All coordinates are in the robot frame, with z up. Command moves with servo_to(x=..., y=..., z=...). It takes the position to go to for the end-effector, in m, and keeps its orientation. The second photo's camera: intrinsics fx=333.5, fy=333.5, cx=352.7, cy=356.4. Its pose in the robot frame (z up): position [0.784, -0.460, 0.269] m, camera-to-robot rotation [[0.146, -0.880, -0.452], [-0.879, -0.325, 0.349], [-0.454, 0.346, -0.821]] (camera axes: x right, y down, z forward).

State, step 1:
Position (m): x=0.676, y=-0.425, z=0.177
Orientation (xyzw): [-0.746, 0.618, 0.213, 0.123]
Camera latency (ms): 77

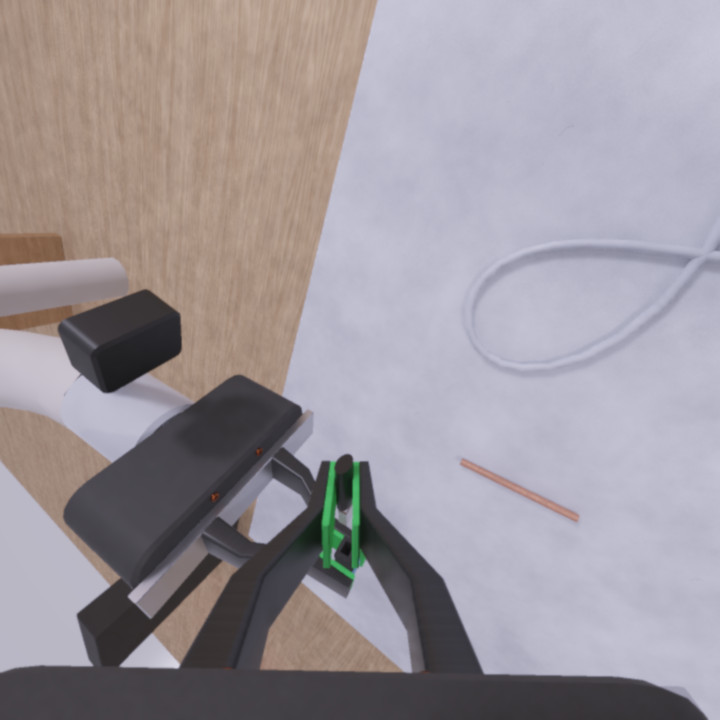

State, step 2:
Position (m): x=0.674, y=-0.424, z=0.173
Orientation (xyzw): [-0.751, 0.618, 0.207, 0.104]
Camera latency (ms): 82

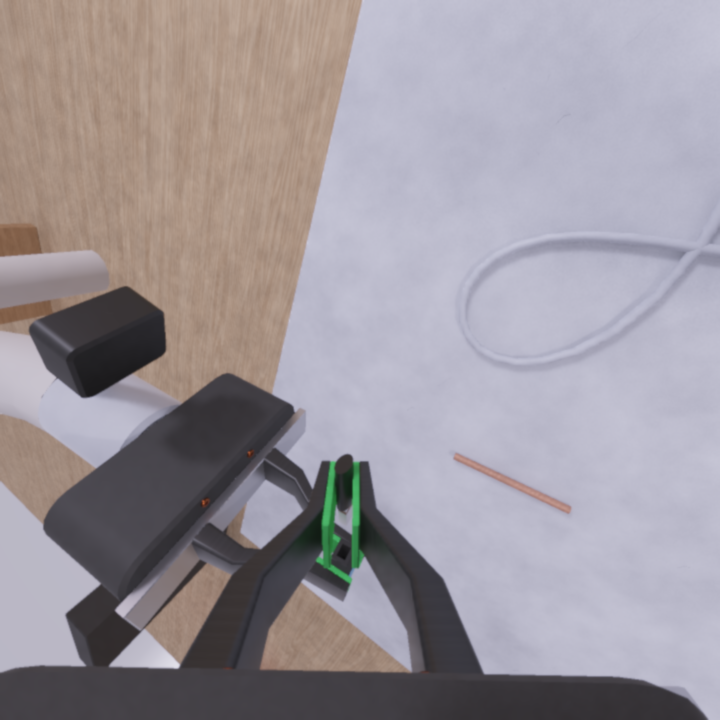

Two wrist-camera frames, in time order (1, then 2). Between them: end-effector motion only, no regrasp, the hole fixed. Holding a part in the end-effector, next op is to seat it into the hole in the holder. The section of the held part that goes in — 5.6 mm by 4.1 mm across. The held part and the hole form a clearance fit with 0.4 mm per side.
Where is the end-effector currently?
x=0.674, y=-0.424, z=0.173
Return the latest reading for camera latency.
82 ms
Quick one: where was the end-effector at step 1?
x=0.676, y=-0.425, z=0.177
